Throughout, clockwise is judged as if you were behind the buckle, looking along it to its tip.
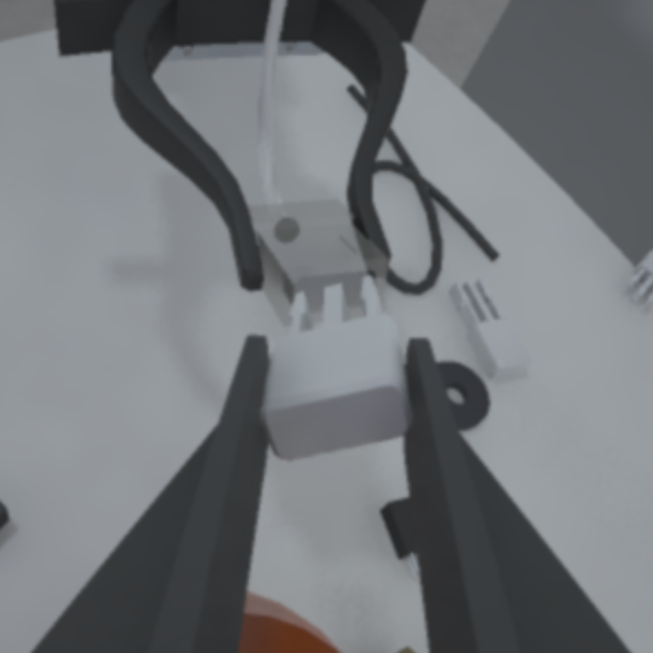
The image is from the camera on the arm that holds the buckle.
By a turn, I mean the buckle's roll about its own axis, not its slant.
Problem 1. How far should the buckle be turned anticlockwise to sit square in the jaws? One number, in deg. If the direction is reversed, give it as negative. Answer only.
-15.4

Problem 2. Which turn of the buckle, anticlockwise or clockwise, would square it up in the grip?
Clockwise
